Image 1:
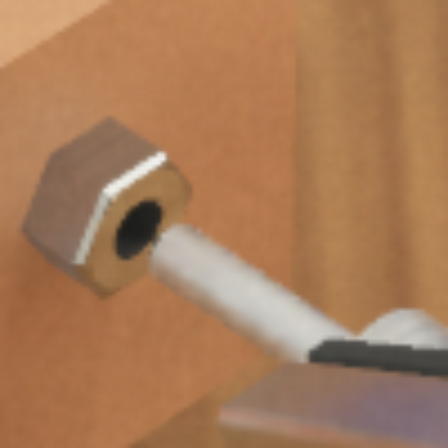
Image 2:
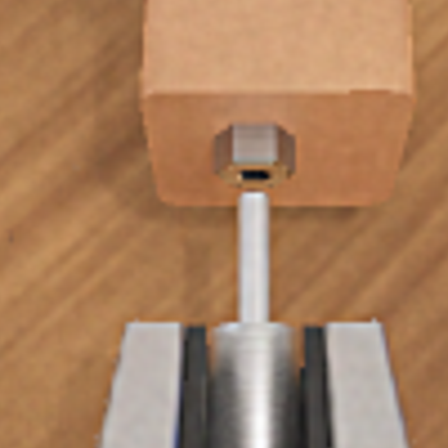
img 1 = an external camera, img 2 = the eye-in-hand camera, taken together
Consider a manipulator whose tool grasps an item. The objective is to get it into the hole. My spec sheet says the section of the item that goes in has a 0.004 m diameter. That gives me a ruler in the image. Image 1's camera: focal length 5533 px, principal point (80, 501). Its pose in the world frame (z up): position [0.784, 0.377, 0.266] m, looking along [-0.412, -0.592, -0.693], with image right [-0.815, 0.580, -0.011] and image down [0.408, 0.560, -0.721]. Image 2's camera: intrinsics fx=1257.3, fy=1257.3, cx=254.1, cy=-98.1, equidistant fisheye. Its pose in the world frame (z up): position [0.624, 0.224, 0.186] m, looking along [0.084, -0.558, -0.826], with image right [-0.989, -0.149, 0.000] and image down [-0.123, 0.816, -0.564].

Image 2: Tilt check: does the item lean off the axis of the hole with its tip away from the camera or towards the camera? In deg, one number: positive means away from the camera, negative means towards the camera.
0
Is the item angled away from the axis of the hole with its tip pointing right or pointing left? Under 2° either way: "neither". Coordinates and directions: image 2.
neither
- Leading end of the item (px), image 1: (165, 247)
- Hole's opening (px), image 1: (138, 228)
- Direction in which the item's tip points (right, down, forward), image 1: [-0.69, -0.49, 0.52]
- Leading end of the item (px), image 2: (254, 193)
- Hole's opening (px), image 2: (254, 175)
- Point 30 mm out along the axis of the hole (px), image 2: (254, 412)
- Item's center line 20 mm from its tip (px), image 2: (254, 350)
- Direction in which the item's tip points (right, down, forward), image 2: [0.00, -0.83, 0.56]
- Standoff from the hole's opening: 2.4 mm
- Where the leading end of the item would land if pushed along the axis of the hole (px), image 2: (254, 175)
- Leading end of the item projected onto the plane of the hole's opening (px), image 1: (138, 229)
